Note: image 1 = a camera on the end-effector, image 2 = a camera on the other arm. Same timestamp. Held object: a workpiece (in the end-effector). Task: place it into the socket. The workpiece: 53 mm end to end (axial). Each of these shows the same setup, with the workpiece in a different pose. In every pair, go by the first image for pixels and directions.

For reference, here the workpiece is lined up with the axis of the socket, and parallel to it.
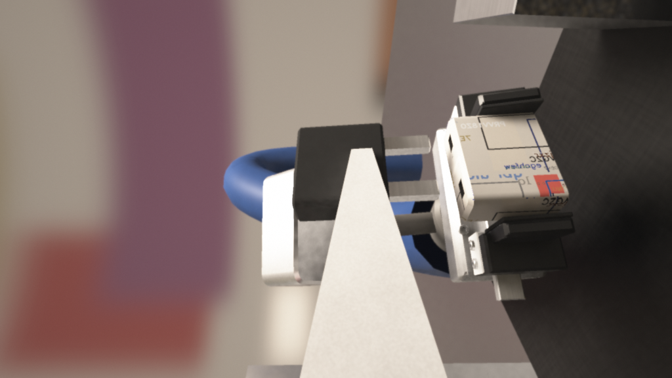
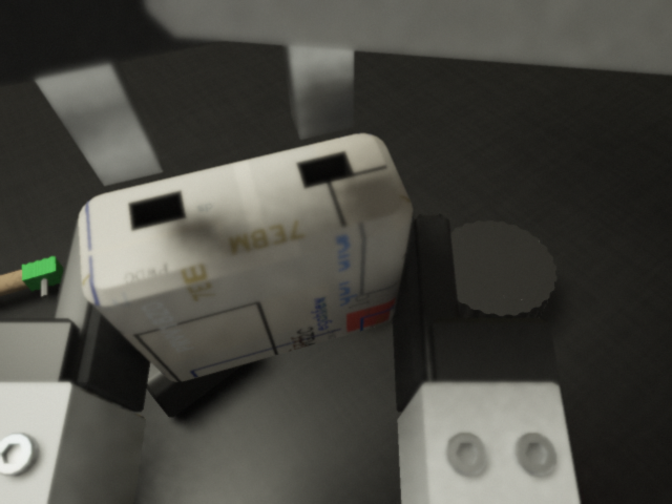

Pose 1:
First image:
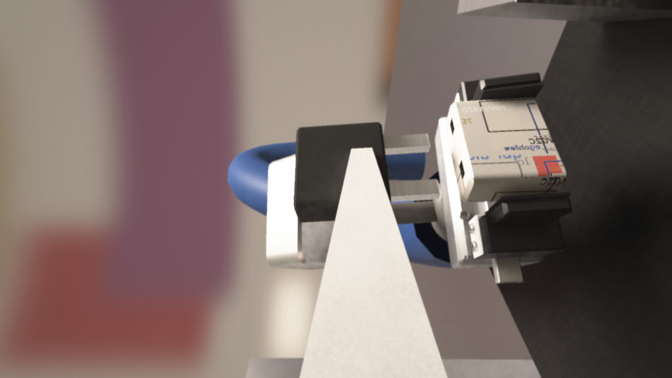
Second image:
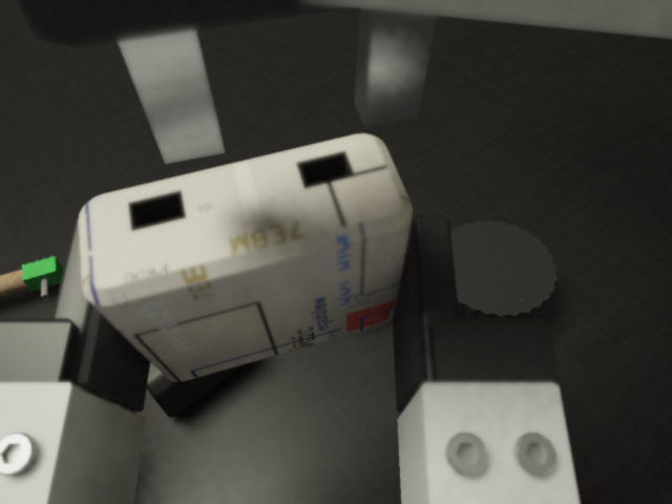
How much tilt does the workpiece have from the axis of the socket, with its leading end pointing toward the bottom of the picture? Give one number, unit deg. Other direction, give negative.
-1
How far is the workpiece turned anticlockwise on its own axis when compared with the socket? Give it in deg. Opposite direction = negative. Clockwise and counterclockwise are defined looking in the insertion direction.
-2
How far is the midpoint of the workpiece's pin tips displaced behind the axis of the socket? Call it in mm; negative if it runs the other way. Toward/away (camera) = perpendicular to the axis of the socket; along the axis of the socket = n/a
-3.5
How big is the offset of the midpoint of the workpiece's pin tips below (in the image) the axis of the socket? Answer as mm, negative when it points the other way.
6.4
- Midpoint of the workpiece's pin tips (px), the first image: (433, 164)
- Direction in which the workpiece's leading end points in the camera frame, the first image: [1.00, -0.06, -0.04]
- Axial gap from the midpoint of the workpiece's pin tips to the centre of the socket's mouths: 9.9 mm
